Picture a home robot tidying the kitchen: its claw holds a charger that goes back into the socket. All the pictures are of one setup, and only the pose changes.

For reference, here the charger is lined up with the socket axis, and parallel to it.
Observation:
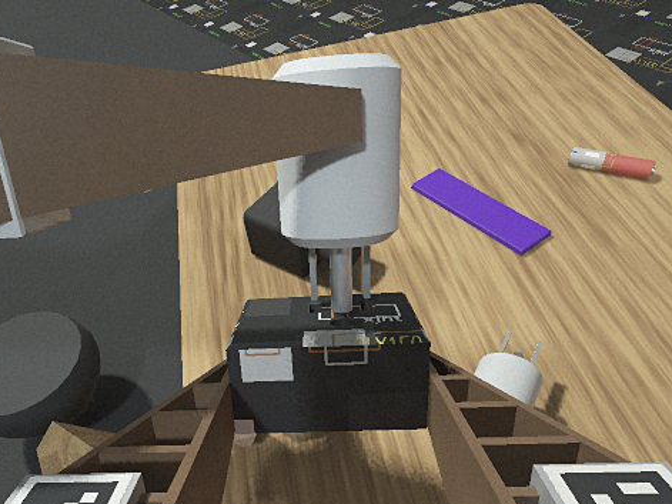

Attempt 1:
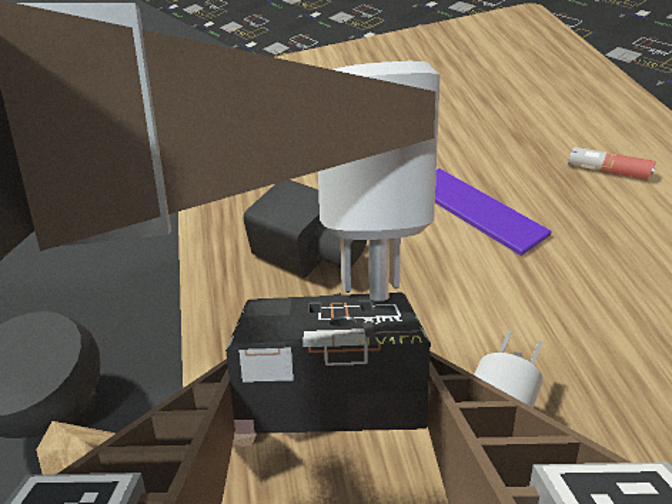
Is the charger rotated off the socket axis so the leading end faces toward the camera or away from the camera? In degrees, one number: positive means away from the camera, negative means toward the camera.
-1
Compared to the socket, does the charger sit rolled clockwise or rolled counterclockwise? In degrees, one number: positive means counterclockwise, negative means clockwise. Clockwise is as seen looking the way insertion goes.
6
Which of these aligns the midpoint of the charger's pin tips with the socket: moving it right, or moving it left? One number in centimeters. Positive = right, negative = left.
-0.81
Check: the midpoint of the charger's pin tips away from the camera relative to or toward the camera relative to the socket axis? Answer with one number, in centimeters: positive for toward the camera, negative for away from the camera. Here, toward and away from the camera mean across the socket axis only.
-1.03

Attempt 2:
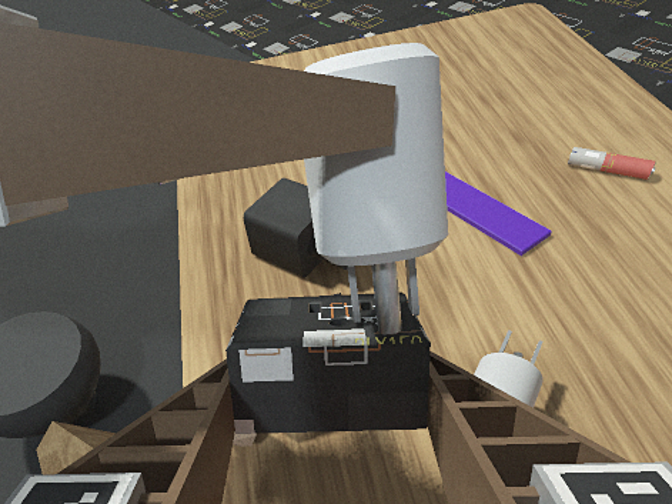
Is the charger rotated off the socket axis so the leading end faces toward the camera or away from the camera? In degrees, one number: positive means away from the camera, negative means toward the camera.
-1
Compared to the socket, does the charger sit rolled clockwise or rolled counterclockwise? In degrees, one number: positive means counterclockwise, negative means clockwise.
-2
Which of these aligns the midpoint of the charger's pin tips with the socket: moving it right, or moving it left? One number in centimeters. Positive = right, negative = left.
-1.04
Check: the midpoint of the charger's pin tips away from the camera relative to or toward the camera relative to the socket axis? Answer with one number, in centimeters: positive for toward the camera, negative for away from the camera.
1.13

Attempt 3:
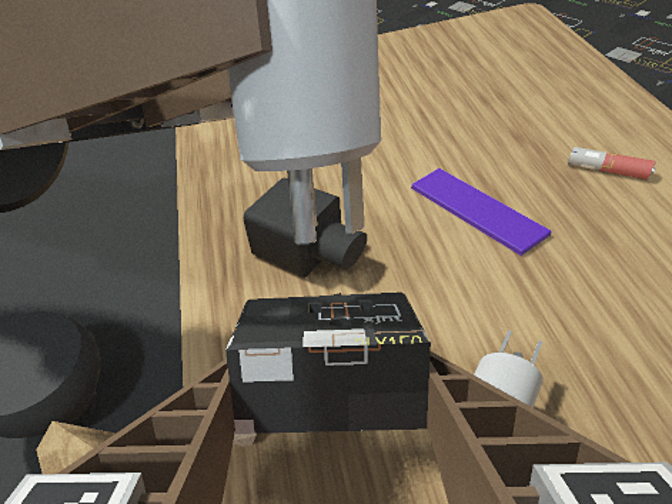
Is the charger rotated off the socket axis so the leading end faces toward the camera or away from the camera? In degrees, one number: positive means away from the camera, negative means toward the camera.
3
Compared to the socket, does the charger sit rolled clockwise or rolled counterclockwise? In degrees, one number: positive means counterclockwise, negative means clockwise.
-31
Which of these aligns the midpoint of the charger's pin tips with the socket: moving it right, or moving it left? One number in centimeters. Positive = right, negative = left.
0.44
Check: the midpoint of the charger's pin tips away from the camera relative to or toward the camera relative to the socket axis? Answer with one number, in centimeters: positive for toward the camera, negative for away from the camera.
0.08

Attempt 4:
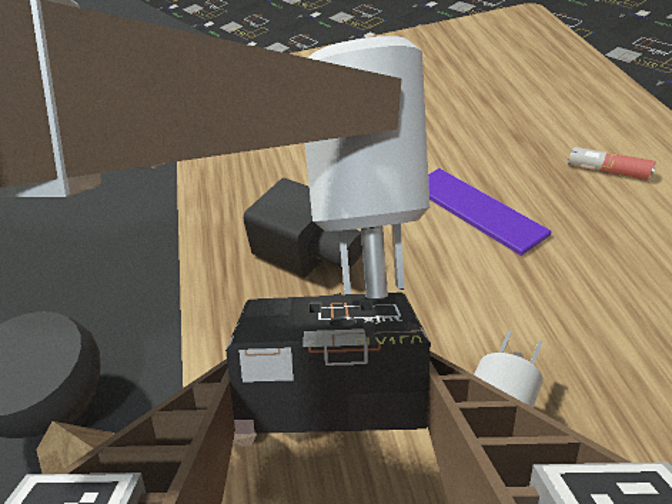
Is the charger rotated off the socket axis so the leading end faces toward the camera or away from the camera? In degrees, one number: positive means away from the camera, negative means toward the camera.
-8
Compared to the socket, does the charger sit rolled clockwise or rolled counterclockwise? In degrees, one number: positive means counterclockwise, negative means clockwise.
-1
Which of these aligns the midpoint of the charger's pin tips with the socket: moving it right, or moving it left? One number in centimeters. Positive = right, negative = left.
-0.81

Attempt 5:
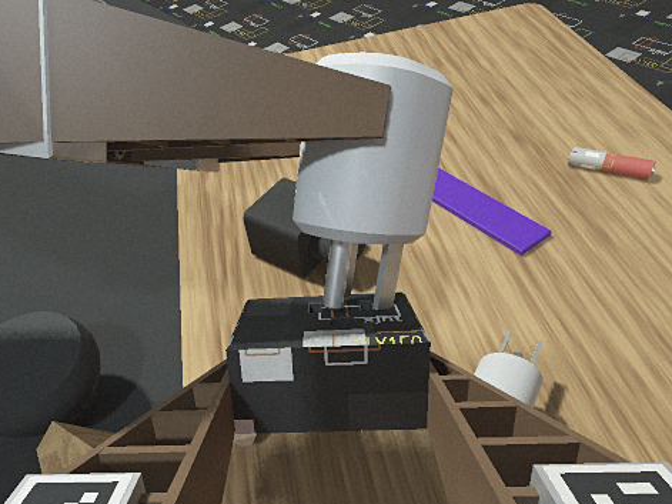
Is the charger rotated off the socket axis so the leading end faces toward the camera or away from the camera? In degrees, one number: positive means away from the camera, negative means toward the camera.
-5
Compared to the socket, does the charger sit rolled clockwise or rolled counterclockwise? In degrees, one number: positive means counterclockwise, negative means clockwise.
-41
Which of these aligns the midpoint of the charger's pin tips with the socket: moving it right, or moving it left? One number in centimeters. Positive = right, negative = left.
-0.17
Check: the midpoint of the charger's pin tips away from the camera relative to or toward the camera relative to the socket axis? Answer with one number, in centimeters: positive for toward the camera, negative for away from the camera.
0.02

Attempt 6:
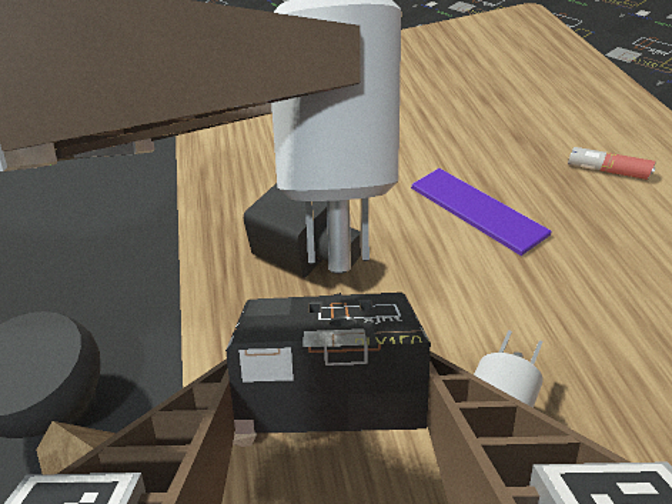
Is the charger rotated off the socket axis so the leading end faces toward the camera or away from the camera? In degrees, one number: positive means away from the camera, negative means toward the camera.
0
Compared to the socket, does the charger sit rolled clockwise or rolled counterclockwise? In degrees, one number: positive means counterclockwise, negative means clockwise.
0
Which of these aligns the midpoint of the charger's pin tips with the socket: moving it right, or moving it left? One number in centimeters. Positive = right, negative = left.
0.02
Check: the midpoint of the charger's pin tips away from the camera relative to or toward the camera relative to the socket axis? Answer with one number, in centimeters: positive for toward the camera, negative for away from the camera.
0.00

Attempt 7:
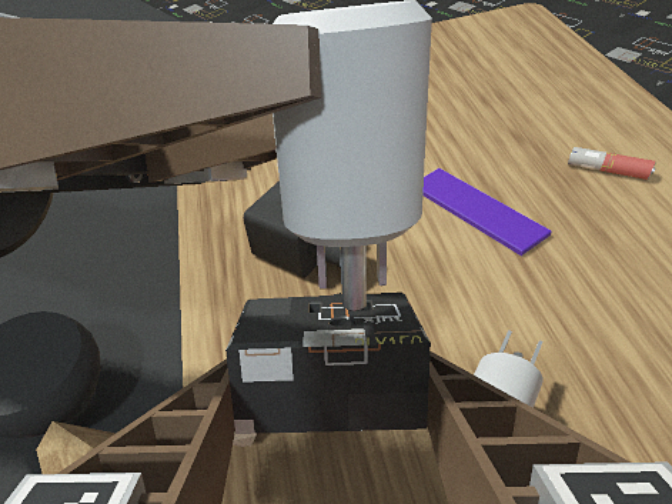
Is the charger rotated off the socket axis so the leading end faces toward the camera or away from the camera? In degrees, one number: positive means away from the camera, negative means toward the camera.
11
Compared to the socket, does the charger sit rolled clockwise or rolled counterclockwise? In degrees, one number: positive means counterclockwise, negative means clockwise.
-1
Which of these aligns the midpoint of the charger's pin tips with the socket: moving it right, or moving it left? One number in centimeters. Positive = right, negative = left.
-0.27
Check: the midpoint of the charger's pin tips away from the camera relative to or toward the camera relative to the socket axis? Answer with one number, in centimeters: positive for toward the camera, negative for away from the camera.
1.22
